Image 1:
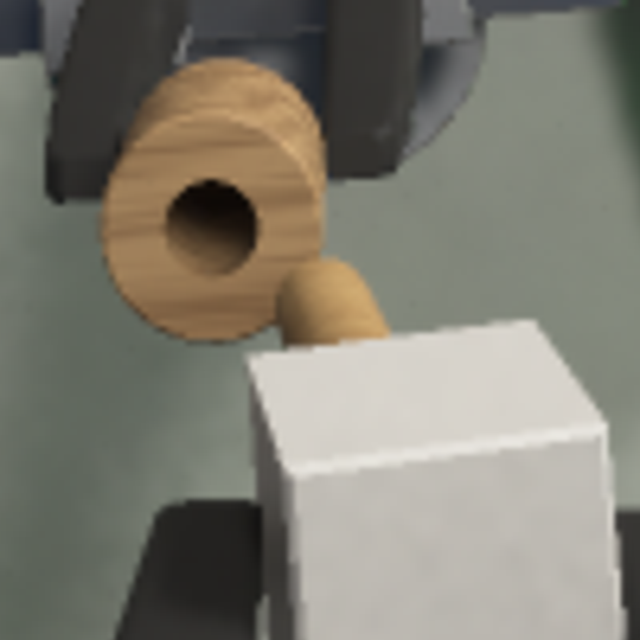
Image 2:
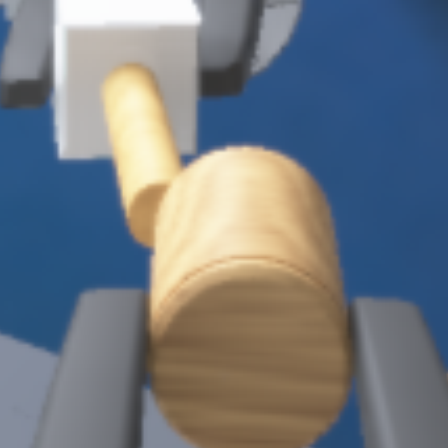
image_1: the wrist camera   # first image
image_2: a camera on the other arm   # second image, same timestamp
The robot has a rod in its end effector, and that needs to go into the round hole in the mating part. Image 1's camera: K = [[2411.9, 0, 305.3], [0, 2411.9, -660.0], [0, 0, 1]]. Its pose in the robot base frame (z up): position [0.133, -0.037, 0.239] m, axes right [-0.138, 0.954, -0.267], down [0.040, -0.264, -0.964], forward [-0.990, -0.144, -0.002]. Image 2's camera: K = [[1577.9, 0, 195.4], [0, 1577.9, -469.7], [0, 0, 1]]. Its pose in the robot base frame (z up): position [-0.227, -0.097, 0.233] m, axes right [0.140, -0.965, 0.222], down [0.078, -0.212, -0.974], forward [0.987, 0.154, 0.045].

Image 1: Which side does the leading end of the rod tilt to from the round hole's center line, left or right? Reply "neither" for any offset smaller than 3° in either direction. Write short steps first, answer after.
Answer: Leading end at (322, 308)
50 mm back along its center line: (444, 581)
If it were straight, that would be at (316, 564)
The difference has a component of 128.0 px right
At about 17.6 px/mm, that's 128.0 / 17.6 = 7.3 mm
Its rear end leans asin(7.3 / 50) = 8° that way, so its leading end points left
Answer: Left
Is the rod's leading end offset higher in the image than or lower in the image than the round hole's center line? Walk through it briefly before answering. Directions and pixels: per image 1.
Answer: Leading end at (322, 308), round hole at (211, 228)
Gap along the axis ≈ 10.7 mm
Pushed straight in, it lands at (323, 270)
Its miss has a component of 41.3 px down in the image
Scale that way ≈ 12.64 px/mm
Offset = 41.3 / 12.64 = 3.3 mm
Answer: Lower
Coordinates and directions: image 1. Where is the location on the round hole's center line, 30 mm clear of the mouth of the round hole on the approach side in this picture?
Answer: (189, 339)
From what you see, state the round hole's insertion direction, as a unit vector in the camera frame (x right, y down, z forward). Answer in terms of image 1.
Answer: [0.01, 0.11, 0.99]
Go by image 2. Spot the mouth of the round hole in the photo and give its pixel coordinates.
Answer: (244, 232)
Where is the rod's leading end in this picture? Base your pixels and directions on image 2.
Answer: (161, 215)
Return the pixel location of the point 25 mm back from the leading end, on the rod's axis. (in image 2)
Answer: (138, 123)
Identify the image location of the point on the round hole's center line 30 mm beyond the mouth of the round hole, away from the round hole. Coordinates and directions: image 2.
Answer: (238, 108)
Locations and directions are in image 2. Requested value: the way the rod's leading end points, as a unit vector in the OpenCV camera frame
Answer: [0.14, 0.04, -0.99]
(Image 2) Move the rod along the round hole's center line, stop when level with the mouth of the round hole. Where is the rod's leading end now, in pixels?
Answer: (158, 266)
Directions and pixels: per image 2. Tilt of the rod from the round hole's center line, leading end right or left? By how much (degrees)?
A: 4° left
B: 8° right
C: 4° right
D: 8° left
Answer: B
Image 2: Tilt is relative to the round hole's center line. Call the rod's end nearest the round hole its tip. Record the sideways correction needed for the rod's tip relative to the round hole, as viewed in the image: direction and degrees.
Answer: Left, 8°
